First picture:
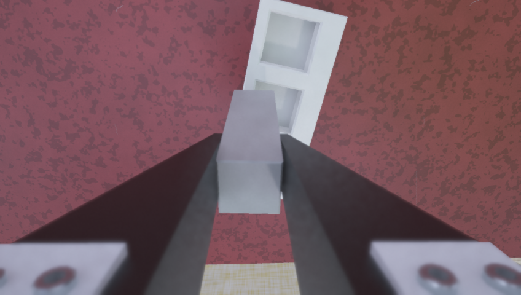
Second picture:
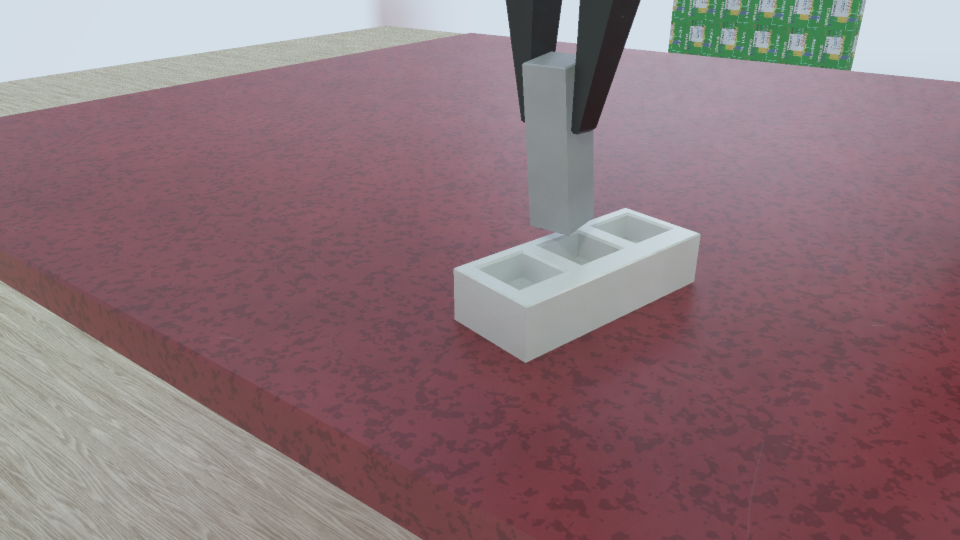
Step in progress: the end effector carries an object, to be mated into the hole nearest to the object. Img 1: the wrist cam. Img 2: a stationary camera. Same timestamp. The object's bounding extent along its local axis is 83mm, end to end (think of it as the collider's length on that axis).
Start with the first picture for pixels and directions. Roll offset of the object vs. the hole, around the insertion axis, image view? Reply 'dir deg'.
ccw 11.1
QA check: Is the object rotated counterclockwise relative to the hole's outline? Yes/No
Yes
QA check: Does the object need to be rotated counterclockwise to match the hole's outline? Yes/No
No
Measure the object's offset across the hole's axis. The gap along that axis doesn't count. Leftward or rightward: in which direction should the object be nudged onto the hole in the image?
Rightward
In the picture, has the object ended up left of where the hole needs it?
Yes
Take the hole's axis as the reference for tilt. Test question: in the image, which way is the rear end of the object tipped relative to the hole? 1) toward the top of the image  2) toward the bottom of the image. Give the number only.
2
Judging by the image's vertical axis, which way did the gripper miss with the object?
Up
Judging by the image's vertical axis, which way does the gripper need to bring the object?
Down
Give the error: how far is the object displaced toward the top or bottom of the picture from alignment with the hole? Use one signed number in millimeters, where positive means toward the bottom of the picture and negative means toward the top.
-2.6 mm
